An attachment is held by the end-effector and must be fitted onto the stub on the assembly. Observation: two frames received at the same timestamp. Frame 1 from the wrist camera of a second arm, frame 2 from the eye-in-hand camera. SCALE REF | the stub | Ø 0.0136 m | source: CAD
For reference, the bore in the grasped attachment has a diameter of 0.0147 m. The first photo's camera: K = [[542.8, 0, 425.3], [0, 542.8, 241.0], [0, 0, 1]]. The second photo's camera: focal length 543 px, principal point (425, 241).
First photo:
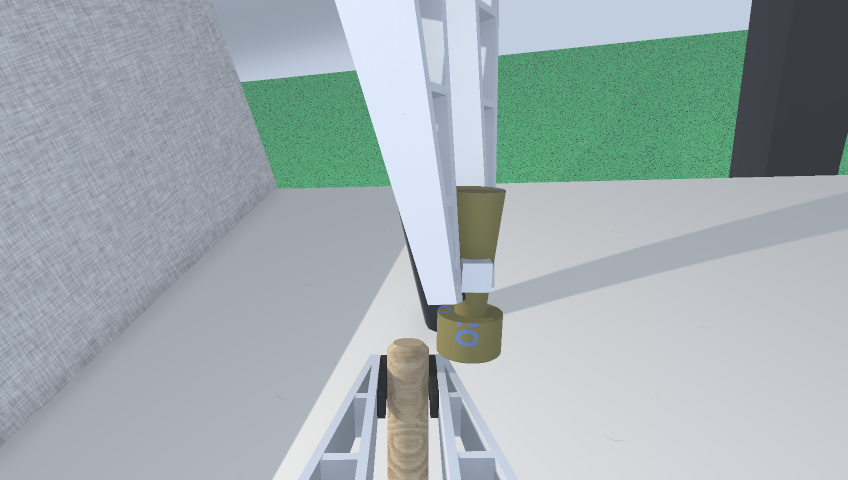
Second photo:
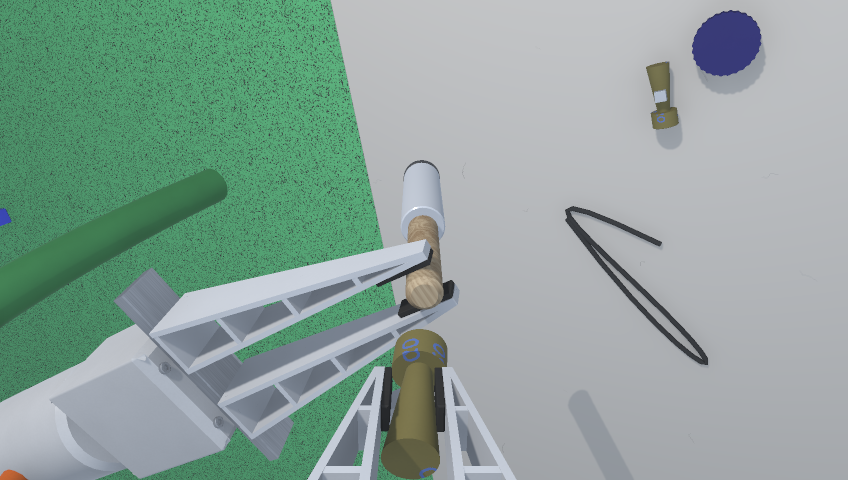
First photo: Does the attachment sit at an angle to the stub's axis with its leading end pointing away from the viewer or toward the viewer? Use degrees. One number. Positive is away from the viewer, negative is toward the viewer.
+5
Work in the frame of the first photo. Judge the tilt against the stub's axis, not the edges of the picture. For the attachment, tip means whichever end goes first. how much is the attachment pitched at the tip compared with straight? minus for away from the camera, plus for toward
-5°
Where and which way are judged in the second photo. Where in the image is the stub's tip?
(424, 296)
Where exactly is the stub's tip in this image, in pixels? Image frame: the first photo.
(407, 342)
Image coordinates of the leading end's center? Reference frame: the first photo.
(468, 350)
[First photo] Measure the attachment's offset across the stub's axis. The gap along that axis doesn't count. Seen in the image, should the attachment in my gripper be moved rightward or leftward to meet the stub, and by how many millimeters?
Leftward, 18.8 mm
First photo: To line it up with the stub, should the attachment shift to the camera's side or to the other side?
the other side
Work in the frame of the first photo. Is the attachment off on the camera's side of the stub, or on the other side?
the camera's side
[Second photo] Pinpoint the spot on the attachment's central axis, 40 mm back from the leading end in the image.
(412, 436)
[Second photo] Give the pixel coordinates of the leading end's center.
(421, 349)
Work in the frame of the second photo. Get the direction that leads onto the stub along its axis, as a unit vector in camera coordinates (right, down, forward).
[-0.01, -0.42, 0.91]
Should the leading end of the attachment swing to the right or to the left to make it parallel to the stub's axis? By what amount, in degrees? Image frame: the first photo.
Right, 1°
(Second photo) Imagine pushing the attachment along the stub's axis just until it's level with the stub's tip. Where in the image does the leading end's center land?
(421, 347)
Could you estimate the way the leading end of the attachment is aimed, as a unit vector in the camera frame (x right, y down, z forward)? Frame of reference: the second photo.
[0.06, -0.48, 0.88]
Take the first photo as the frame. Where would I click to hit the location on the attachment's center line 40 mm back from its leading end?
(474, 219)
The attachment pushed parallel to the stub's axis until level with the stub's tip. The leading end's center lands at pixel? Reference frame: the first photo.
(468, 354)
